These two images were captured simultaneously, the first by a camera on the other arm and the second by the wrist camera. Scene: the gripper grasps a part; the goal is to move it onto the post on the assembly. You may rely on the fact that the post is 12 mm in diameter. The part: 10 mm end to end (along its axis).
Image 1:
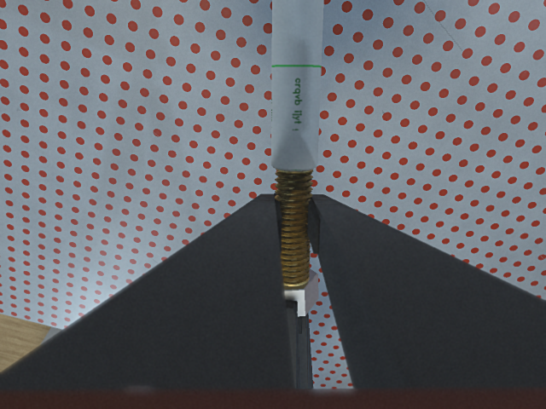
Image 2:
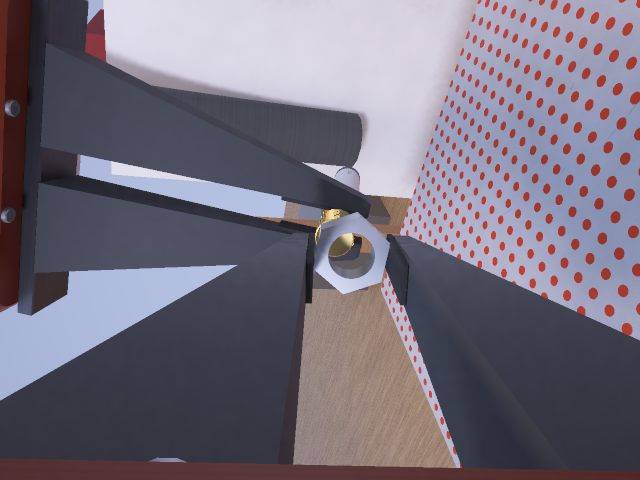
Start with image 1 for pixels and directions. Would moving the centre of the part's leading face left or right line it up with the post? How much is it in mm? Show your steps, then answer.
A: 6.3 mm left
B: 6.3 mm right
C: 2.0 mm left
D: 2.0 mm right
Leading end at (285, 275), post at (291, 278)
Gap along the axis ≈ 1.1 mm
Pushed straight on, it lands at (285, 272)
Its miss has a component of 6.0 px left
Scale that way ≈ 2.97 px/mm
Offset = 6.0 / 2.97 = 2.0 mm
Answer: D
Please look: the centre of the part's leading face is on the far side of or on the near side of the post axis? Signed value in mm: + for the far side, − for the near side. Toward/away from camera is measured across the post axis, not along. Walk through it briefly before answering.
Image 1: leading end at (285, 275), post at (291, 278)
Image 2: leading end at (349, 248), post at (334, 238)
Let g be the gap along the axis, d the offset away from image 1's camera, and s the offset to the right in image 1
s ≈ -2.0 mm
In image 1 it looks -1.1 mm out along the axis: 0.9 g - 0.44 d = -1.1
In image 2 it looks 4.9 mm across the axis (right is positive): 1.0 d - 0.06 s = 4.9
Solving: g = 1.1 mm, d = 4.8 mm
Answer: 4.8
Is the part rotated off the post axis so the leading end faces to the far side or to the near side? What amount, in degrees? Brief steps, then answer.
Leading end at (285, 275)
10 mm back along its center line: (287, 300)
If it were straight, that would be at (285, 301)
The difference has a component of 1.0 px to the far side
At about 1.42 px/mm, that's 1.0 / 1.42 = 0.7 mm
Its tail end leans asin(0.7 / 10) = 4° that way, so its leading end points to the near side
Answer: Near side, 4°
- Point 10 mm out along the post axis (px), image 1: (291, 305)
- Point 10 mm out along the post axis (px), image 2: (332, 247)
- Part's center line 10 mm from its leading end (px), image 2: (351, 256)
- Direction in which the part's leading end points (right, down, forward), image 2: [0.00, -0.19, 0.98]
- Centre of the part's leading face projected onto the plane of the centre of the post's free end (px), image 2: (349, 247)
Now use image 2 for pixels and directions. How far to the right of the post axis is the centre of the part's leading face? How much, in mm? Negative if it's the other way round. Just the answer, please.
4.5
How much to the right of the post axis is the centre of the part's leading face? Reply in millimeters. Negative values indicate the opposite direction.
4.5
